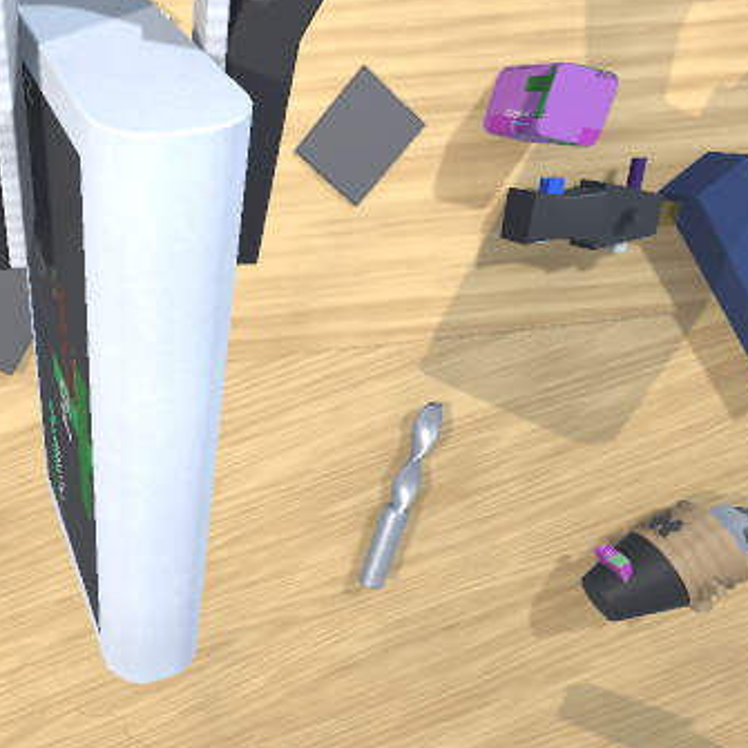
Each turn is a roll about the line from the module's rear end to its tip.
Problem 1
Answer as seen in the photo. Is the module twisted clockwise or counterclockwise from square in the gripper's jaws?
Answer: Counterclockwise
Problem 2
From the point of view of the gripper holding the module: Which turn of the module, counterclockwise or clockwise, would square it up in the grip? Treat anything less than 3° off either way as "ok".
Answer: Clockwise
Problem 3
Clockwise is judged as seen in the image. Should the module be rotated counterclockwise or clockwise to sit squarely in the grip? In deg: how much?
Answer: Clockwise, 16°
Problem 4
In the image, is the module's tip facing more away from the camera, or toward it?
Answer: Away
